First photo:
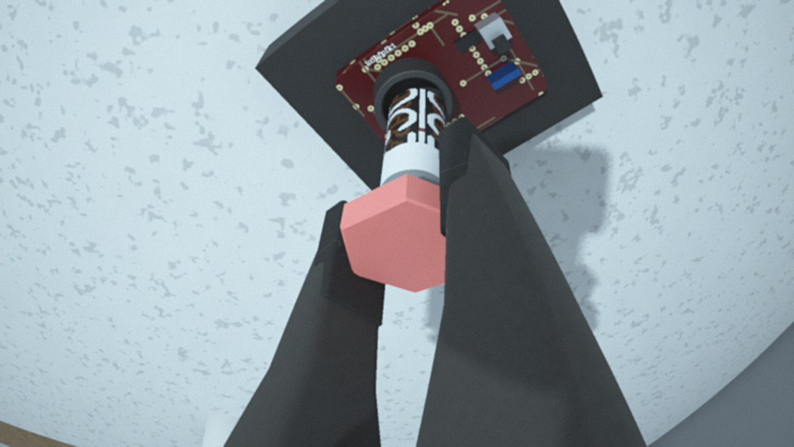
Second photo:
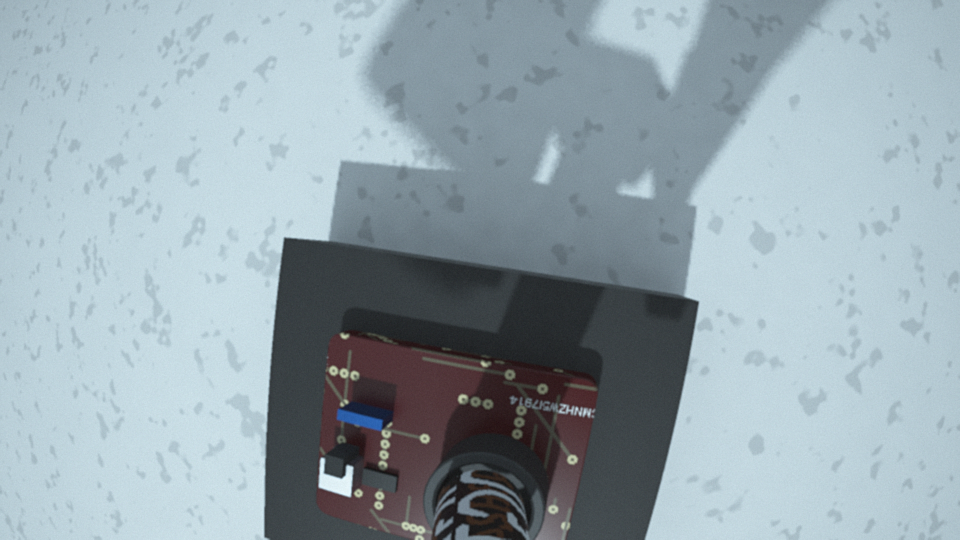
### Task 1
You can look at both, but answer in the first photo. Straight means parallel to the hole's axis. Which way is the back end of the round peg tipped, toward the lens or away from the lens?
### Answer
Away from the lens
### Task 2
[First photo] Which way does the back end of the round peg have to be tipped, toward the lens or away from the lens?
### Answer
Toward the lens
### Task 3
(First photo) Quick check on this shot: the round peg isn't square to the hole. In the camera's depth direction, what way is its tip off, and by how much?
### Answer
Toward the camera, 6°
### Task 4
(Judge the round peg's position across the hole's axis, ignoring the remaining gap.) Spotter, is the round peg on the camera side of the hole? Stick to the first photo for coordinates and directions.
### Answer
No
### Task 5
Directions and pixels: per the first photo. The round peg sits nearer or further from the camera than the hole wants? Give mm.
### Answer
Further, 0.8 mm.
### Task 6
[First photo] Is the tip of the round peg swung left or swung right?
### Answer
It's swung right.
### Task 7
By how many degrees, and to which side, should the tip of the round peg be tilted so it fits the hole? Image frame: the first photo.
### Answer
9° to the left
